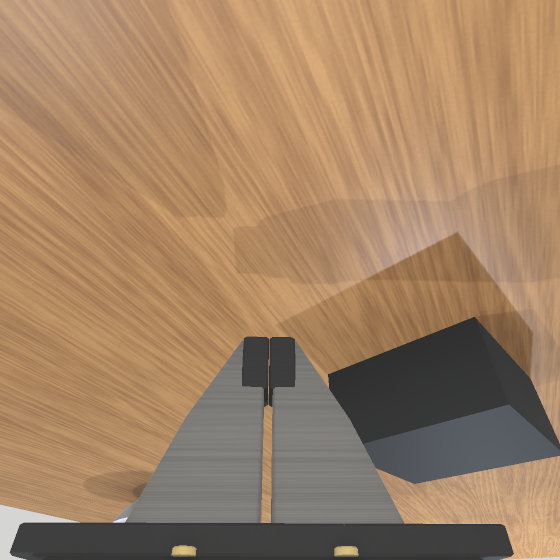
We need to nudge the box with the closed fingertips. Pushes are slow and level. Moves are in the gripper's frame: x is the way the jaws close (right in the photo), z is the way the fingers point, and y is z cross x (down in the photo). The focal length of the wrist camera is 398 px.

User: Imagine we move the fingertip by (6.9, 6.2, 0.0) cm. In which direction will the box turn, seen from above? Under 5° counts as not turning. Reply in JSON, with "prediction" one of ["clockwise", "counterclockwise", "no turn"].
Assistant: {"prediction": "no turn"}

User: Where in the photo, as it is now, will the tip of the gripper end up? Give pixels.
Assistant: (424, 423)

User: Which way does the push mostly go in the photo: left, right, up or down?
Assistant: right
